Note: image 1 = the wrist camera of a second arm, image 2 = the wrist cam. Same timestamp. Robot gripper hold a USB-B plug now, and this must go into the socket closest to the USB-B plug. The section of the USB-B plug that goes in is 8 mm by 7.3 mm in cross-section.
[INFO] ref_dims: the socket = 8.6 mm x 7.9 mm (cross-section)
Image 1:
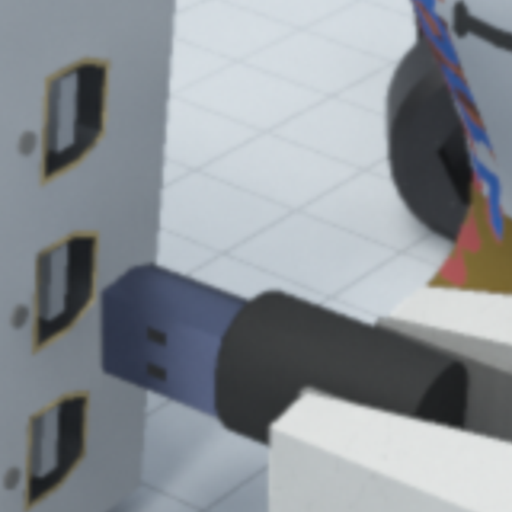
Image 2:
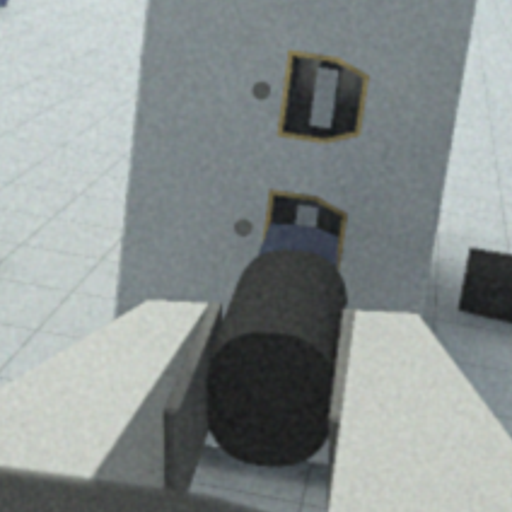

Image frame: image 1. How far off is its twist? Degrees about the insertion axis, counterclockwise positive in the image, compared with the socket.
+6.6
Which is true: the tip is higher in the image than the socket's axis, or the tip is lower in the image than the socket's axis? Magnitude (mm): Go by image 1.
0 mm
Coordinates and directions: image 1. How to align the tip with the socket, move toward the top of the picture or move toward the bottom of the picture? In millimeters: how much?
0 mm
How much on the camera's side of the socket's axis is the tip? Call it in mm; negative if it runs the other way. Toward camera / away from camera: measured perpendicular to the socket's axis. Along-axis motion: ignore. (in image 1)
-1
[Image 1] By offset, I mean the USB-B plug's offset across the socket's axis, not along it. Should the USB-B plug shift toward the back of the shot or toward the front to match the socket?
Toward the front
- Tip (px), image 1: [124, 310]
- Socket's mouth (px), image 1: [65, 285]
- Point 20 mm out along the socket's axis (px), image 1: [269, 364]
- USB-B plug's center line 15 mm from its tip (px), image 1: [278, 370]
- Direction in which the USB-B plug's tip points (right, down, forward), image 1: [-0.87, -0.33, 0.37]
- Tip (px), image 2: [303, 260]
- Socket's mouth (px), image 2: [303, 236]
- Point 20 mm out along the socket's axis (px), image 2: [284, 311]
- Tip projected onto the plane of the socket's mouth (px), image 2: [308, 242]
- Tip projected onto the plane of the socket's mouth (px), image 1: [69, 288]
